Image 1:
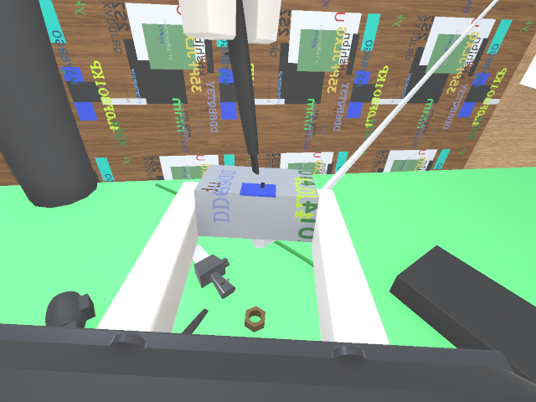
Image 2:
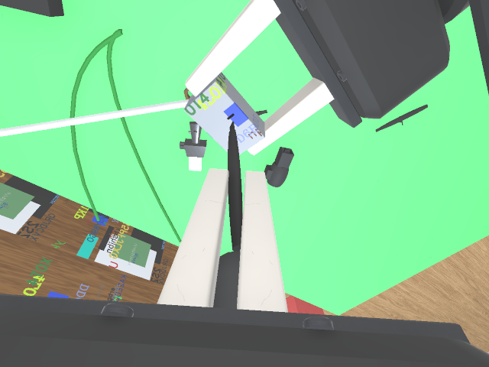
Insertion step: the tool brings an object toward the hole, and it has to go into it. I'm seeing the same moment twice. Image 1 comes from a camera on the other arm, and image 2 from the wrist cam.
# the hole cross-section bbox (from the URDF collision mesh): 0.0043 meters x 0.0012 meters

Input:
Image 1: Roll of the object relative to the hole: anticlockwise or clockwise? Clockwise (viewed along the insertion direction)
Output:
Anticlockwise
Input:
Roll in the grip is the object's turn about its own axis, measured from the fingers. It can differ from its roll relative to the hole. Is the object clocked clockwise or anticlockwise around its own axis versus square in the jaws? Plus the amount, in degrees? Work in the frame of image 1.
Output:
Unclear from this view: somewhere between 41° clockwise and 11° clockwise. I'd look again from closer, or from another side.
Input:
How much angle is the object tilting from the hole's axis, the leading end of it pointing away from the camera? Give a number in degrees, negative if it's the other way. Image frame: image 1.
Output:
-1
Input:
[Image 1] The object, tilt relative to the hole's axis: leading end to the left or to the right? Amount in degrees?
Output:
Right, 9°
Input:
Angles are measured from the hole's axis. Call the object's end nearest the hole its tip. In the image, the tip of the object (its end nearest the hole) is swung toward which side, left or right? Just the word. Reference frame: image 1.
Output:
right
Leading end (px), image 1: (255, 172)
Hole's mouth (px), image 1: (262, 185)
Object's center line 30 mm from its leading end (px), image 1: (240, 61)
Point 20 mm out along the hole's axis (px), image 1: (265, 118)
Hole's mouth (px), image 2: (230, 116)
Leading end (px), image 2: (231, 124)
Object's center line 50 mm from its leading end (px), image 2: (235, 212)
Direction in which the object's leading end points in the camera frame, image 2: [-0.06, -0.75, 0.66]
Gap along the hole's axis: 3.6 mm
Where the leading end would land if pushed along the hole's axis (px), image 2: (232, 121)
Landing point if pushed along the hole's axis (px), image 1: (255, 183)
